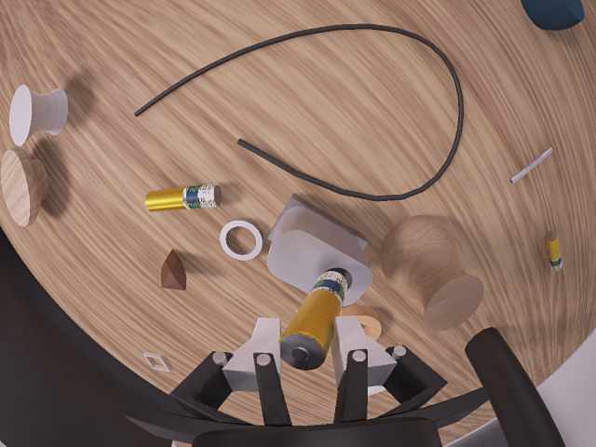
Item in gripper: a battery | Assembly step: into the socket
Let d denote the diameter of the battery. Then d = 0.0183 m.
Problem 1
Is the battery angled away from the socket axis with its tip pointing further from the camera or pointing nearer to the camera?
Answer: Further
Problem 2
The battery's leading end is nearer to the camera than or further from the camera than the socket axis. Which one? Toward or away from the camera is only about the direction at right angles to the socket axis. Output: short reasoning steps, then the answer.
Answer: Tip at [332, 285], socket at [336, 281]
Gap along the axis ≈ 9.2 mm
Pushed straight in, it lands at [330, 276]
Its miss has a component of 5.7 px nearer to the camera
Scale that way ≈ 1.3 px/mm
Offset = 5.7 / 1.3 = 4.4 mm
Answer: Nearer
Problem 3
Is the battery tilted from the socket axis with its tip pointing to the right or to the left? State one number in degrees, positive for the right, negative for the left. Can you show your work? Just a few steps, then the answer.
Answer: Tip at [332, 285]
50 mm back along its center line: [311, 331]
If it were straight, that would be at [340, 351]
The difference has a component of 25.6 px to the left
At about 2.4 px/mm, that's 25.6 / 2.4 = 10.7 mm
Its rear end leans asin(10.7 / 50) = 12° that way, so its tip points to the right
Answer: 12
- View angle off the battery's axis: 25°
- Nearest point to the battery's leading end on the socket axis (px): [337, 290]
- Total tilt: 20°
